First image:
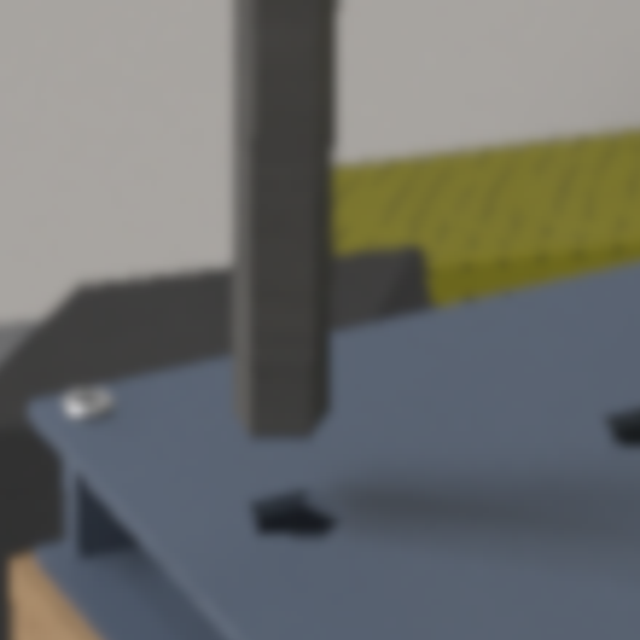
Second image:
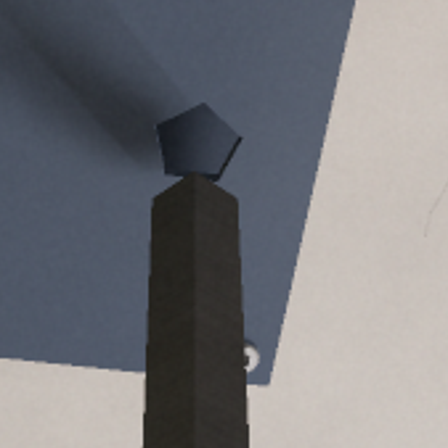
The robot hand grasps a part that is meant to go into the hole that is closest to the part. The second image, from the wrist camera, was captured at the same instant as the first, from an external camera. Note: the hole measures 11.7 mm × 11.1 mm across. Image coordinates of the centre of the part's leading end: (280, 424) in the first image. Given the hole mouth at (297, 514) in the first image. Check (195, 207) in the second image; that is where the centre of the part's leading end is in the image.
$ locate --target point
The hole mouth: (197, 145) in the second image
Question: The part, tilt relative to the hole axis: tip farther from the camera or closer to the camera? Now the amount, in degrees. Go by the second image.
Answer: Closer, 1°
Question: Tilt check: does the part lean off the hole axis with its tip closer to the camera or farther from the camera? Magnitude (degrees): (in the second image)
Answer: Closer, 1°
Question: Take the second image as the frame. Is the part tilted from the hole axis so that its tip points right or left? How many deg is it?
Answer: Right, 2°
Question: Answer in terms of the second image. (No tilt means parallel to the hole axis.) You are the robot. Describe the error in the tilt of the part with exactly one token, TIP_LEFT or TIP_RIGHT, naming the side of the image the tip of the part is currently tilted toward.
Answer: TIP_RIGHT
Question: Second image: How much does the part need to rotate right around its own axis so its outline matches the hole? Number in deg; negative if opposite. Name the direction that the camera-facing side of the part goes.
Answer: 10
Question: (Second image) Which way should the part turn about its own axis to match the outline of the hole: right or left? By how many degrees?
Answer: Right, 10°
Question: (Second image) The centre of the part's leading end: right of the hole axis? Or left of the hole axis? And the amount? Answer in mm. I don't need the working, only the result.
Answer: Left, 0.8 mm
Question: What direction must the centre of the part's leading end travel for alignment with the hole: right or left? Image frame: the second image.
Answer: Right
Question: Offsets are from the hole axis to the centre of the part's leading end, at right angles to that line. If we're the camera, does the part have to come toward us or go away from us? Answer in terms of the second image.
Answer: toward us
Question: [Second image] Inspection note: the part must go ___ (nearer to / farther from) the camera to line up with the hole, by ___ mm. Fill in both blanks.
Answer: Nearer to, 4.0 mm
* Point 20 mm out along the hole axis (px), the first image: (297, 353)
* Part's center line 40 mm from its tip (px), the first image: (285, 79)
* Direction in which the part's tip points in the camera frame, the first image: [0.02, 0.85, 0.53]
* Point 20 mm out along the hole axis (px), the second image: (202, 220)
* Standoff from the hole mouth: 9.4 mm
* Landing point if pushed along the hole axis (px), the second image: (192, 172)
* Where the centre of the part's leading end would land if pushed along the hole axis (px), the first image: (280, 498)
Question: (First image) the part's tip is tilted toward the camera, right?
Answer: yes
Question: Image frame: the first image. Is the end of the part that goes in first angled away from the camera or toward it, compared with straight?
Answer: toward
